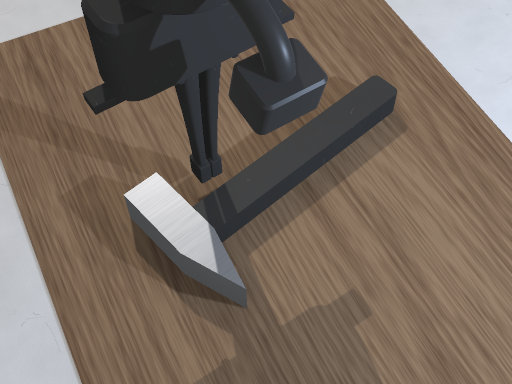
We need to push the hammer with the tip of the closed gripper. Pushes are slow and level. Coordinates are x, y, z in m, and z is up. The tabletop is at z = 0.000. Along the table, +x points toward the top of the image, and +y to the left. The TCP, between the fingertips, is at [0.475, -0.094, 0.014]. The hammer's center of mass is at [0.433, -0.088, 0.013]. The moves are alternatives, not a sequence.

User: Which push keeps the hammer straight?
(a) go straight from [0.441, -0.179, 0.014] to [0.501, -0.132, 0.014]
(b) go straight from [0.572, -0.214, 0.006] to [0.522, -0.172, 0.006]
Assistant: (b)

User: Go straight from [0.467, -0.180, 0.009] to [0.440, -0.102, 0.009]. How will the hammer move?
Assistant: It slides, and turns counterclockwise by about 25° (seen from above).

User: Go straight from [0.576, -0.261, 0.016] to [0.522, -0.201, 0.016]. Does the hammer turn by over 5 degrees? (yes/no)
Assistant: no

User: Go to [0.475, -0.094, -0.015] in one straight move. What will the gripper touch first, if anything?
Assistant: The table
